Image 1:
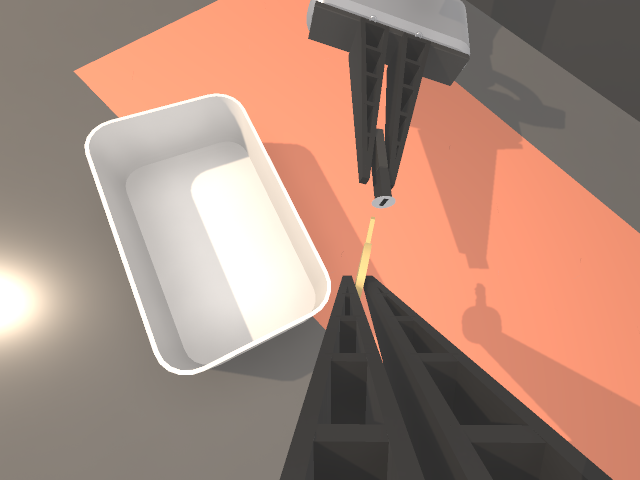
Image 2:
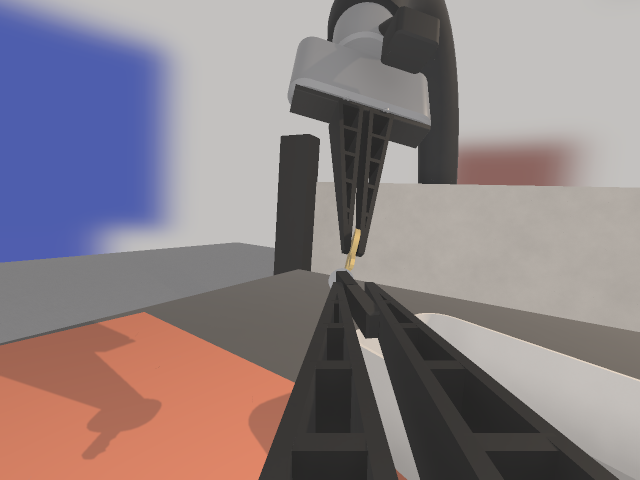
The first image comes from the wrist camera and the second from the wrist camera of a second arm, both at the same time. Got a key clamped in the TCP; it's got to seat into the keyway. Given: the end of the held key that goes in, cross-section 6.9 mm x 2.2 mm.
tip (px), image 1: (372, 217)
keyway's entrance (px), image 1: (383, 202)
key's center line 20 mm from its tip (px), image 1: (365, 252)
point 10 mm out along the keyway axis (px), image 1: (385, 218)
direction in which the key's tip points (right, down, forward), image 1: [0.25, -0.85, 0.46]
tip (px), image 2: (351, 266)
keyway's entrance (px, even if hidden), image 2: (341, 280)
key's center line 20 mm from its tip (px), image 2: (352, 256)
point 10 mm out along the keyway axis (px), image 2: (336, 274)
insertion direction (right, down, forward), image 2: [0.17, 0.20, -0.96]
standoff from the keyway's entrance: 12.1 mm
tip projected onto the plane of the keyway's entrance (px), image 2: (358, 273)
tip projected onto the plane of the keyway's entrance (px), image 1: (370, 197)
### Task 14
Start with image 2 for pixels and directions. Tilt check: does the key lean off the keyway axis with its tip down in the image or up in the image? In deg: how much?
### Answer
1° down
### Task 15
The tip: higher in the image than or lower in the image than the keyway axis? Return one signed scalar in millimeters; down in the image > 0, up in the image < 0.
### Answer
-3.3
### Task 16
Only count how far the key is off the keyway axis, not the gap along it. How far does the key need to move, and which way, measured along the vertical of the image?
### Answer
3.3 mm toward the bottom
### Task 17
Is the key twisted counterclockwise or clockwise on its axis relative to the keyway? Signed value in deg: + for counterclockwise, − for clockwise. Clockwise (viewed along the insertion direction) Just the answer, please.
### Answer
+14
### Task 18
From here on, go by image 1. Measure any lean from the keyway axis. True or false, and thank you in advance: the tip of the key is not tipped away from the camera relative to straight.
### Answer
False
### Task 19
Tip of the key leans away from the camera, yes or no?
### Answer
Yes
